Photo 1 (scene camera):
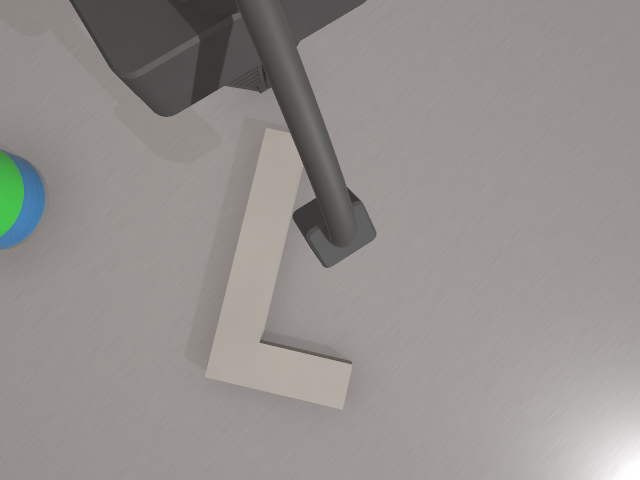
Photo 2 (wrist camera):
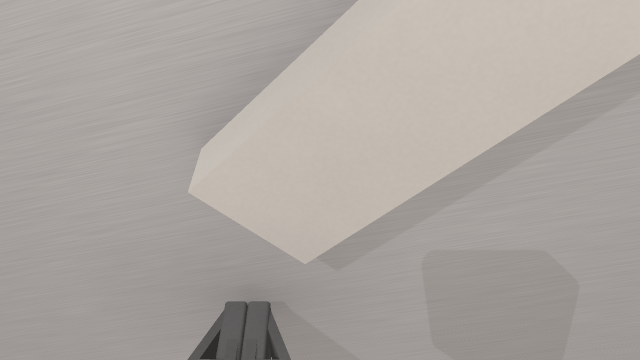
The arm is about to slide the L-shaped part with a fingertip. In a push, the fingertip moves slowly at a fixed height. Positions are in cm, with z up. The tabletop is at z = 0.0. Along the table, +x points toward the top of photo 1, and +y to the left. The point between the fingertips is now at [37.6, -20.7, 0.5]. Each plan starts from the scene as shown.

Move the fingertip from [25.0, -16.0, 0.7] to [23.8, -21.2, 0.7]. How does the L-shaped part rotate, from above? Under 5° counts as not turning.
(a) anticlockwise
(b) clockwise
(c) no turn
c

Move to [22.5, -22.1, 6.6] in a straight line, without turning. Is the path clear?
Yes

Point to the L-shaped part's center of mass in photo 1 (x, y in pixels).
[270, 286]

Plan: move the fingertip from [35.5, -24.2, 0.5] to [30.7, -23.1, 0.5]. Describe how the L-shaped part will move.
It slides along with almost no turn.

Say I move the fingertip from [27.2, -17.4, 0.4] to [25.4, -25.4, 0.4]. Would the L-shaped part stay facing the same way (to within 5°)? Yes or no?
No

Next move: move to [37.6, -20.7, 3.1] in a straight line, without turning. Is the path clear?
Yes

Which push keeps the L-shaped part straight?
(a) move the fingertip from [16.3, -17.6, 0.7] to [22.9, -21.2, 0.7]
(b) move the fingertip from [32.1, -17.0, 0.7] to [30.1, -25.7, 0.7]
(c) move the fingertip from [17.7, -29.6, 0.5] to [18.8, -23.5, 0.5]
(a)

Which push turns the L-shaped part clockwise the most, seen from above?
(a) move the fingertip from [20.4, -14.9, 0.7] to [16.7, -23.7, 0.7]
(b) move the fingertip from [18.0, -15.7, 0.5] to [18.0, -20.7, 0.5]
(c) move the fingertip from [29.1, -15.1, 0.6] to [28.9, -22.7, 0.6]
(c)

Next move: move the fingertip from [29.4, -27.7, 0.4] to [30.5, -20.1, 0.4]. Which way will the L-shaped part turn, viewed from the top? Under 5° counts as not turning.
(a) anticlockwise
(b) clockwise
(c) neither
a

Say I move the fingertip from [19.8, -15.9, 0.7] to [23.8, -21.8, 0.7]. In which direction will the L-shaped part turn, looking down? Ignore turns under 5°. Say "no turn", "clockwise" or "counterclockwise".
counterclockwise

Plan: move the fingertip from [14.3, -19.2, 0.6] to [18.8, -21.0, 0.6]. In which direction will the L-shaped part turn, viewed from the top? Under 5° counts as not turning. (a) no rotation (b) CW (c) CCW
a

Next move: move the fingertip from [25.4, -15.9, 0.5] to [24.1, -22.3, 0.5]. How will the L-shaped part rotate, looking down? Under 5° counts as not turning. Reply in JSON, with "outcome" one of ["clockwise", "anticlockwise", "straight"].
{"outcome": "clockwise"}

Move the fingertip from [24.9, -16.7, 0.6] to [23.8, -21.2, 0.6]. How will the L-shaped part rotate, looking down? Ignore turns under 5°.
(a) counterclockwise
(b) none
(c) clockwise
b

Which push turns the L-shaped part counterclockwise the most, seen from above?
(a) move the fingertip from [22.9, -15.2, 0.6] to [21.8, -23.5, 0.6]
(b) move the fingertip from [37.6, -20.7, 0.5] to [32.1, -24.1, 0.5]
(a)

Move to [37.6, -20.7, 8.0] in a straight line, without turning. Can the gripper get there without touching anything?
Yes
